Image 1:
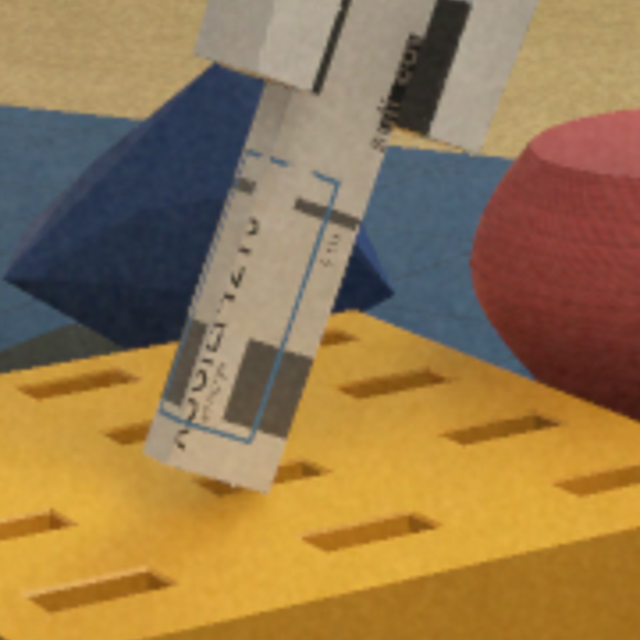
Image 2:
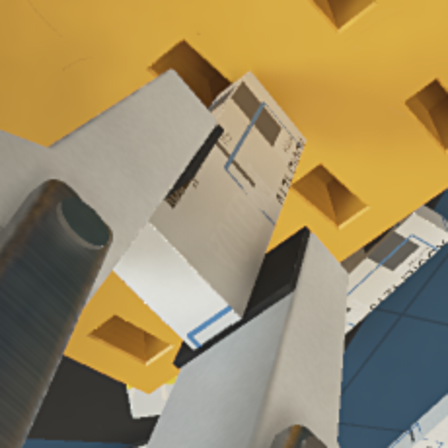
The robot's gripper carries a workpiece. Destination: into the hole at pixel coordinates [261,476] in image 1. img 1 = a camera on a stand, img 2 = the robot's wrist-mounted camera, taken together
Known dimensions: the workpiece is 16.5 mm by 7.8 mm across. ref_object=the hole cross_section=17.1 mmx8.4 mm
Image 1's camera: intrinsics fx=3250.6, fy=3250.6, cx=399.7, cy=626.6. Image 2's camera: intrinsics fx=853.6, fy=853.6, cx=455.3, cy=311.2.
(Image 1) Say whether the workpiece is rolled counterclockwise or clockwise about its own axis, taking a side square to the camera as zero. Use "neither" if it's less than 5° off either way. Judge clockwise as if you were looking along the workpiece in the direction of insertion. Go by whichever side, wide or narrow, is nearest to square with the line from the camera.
Counterclockwise
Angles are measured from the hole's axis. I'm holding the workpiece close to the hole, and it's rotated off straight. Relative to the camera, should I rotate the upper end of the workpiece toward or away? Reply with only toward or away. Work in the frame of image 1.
toward
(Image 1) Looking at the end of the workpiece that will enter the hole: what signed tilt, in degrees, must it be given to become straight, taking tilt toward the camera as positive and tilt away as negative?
-12°
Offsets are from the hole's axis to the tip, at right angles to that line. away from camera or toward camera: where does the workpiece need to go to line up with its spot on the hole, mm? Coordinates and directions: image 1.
away from camera, 9 mm
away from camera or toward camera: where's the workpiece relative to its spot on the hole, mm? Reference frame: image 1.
toward camera, 9 mm
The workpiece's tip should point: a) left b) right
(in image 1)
b
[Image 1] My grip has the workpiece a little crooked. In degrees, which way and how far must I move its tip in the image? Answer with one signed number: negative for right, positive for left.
-22°
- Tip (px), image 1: x=205, y=474
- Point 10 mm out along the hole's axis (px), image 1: x=257, y=407
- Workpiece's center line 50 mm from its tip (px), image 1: x=323, y=124
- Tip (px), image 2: x=263, y=117
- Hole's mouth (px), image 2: x=201, y=85
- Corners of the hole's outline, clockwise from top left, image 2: x=149, y=69, x=184, y=41, x=249, y=100, x=217, y=125
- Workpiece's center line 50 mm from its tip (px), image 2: x=209, y=215
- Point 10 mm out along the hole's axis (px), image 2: x=207, y=116
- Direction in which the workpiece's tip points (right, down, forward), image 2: [-0.04, -0.48, 0.88]
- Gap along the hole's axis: 4 mm
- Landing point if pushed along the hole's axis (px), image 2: x=260, y=106
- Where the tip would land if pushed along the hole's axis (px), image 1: x=206, y=499
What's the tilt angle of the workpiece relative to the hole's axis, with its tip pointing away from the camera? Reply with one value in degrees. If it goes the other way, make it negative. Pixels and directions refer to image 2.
21
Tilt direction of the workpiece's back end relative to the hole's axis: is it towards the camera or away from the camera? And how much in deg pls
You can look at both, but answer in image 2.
Towards, 21°
